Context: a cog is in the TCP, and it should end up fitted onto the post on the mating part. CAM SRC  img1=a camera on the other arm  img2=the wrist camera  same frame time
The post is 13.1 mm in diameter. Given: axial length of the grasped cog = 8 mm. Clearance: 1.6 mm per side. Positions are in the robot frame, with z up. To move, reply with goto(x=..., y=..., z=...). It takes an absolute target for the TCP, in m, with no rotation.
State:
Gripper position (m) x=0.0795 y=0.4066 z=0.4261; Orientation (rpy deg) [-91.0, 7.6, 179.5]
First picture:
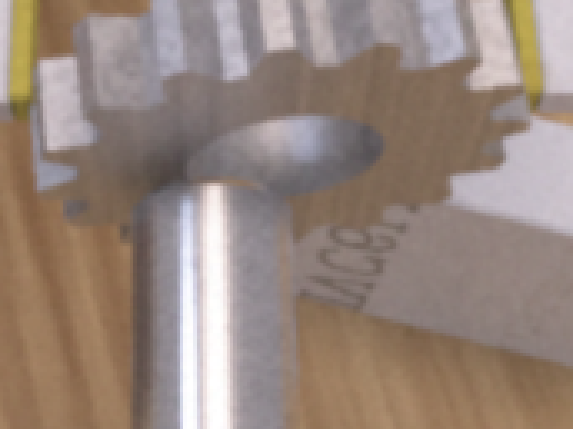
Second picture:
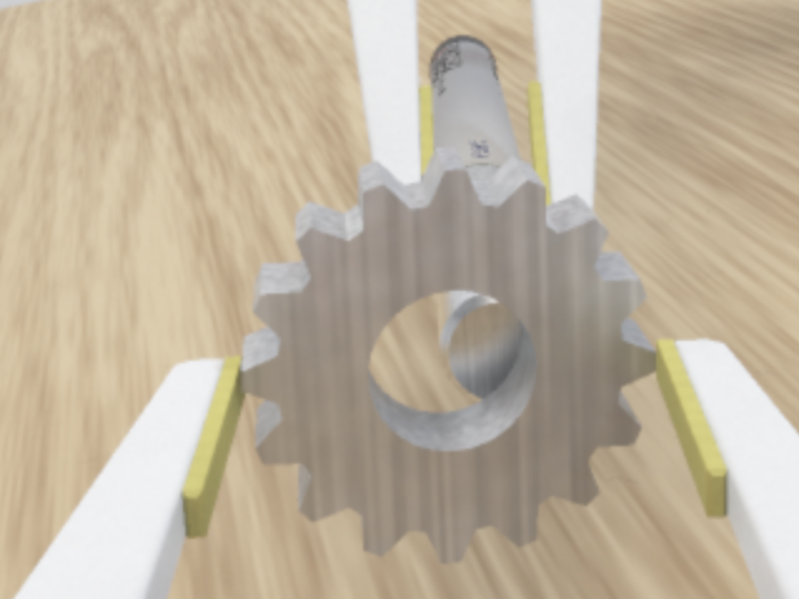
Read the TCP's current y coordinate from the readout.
0.4066

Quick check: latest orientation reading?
[-91.0, 7.6, 179.5]
